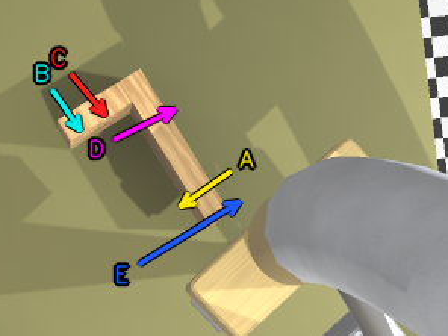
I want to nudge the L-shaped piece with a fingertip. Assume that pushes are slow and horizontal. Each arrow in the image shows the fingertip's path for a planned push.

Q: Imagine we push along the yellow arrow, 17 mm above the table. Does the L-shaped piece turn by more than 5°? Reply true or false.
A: true
